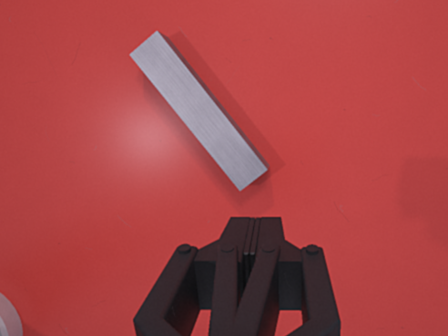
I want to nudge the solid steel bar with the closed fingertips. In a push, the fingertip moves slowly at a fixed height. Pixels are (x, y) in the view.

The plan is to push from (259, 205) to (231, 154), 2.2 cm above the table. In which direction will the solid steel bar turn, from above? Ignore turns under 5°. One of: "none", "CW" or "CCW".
none

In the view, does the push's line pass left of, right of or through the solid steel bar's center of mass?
Through it

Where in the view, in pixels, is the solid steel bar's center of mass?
(203, 113)

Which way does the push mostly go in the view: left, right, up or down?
up
